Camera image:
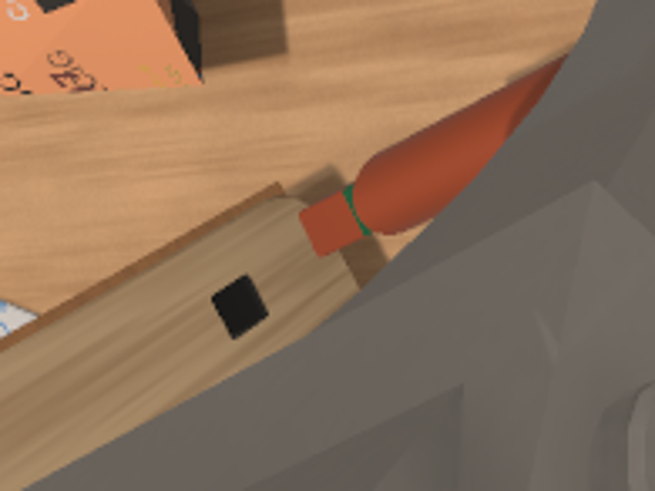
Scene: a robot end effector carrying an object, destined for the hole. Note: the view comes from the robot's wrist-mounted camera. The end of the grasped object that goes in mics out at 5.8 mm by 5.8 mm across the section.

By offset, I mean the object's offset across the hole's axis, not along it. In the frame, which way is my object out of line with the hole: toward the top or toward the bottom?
top

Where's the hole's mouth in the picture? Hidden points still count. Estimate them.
(240, 306)

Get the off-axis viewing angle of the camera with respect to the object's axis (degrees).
42°

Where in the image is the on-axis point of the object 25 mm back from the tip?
(481, 146)

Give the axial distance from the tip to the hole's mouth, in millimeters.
25 mm

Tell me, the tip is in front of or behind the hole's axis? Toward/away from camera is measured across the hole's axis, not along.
in front

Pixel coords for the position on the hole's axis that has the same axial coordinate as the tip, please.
(373, 233)

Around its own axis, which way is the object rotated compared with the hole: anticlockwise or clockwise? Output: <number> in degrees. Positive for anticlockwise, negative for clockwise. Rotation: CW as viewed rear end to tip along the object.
-1

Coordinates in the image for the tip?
(324, 225)

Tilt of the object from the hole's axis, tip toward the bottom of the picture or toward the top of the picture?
up

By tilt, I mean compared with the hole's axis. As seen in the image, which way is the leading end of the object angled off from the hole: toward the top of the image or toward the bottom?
top
